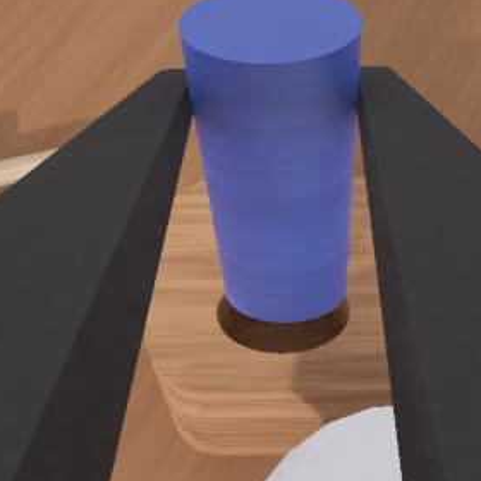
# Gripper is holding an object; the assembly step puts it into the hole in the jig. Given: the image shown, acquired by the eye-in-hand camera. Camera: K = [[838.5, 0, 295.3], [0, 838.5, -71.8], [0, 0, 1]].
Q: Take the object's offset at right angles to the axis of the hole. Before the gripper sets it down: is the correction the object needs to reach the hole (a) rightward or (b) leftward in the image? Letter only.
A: b
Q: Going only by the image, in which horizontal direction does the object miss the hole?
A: Rightward
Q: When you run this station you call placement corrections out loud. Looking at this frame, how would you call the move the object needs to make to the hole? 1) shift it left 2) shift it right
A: 1
